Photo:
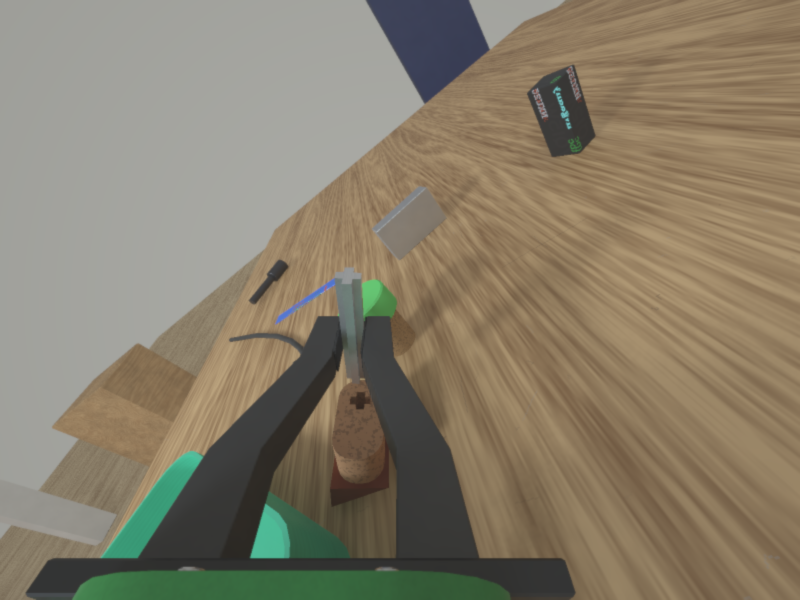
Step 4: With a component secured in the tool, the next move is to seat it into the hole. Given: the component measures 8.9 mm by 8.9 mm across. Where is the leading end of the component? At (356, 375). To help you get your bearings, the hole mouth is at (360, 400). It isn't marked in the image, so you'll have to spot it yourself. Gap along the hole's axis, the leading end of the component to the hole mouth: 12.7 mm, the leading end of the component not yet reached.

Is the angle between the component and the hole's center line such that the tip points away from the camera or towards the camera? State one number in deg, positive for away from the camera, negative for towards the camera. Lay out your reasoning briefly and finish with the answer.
Tip at (356, 375)
50 mm back along its center line: (350, 298)
If it were straight, that would be at (345, 289)
The difference has a component of 9.3 px towards the camera
At about 1.57 px/mm, that's 9.3 / 1.57 = 5.9 mm
Its back end leans asin(5.9 / 50) = 7° that way, so its tip points away from the camera
Answer: 7

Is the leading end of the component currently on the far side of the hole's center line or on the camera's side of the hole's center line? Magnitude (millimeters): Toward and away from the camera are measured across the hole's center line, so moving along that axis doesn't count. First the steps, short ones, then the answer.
Tip at (356, 375), hole at (360, 400)
Gap along the axis ≈ 12.7 mm
Pushed straight in, it lands at (358, 392)
Its miss has a component of 8.2 px away from the camera
Scale that way ≈ 1.7 px/mm
Offset = 8.2 / 1.7 = 4.8 mm
Answer: 4.8 mm to the far side

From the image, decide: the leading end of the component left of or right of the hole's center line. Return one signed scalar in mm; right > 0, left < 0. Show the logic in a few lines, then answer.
Tip at (356, 375), hole at (360, 400)
Gap along the axis ≈ 12.7 mm
Pushed straight in, it lands at (358, 392)
Its miss has a component of 0.5 px left
Scale that way ≈ 2.07 px/mm
Offset = 0.5 / 2.07 = 0.2 mm
Answer: -0.2

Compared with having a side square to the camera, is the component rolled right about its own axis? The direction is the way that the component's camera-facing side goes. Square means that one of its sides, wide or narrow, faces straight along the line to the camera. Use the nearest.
No

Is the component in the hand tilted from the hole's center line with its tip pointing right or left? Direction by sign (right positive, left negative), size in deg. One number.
-1

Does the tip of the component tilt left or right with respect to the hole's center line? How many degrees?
1° left
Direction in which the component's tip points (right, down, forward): [-0.04, 0.72, 0.69]
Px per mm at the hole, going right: 2.1
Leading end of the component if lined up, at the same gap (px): (358, 383)
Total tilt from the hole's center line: 7°
